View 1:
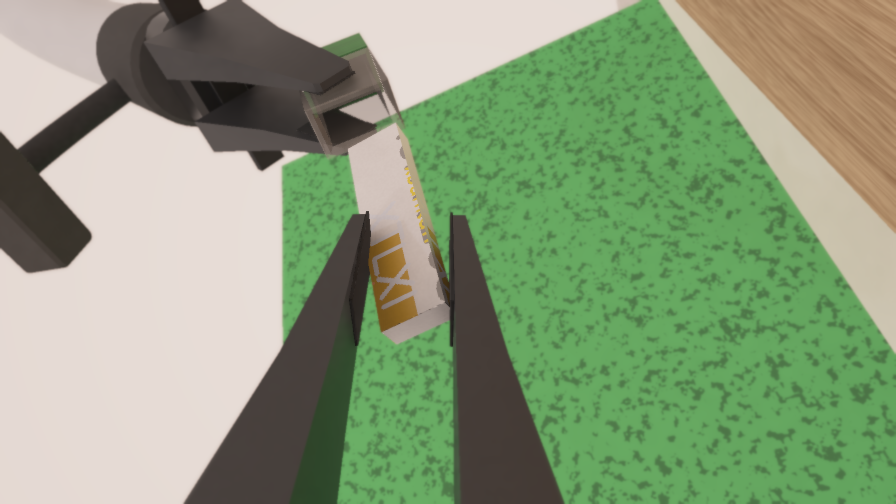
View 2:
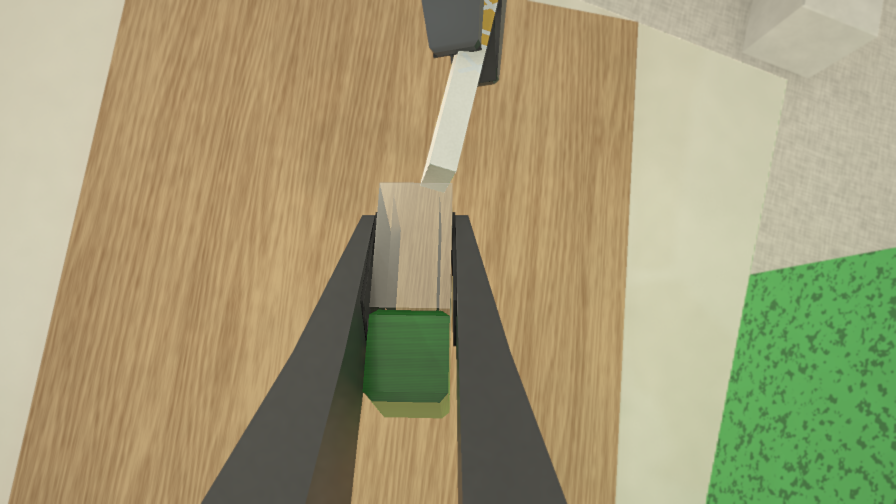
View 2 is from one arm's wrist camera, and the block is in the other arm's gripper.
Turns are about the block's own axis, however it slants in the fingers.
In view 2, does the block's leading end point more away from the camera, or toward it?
Toward
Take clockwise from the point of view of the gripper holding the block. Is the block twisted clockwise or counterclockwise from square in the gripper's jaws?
Counterclockwise
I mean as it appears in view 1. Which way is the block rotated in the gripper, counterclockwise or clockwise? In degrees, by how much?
Counterclockwise, 26°
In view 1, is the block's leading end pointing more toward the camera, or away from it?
Away
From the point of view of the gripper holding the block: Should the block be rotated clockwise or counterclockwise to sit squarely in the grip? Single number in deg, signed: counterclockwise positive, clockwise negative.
-26
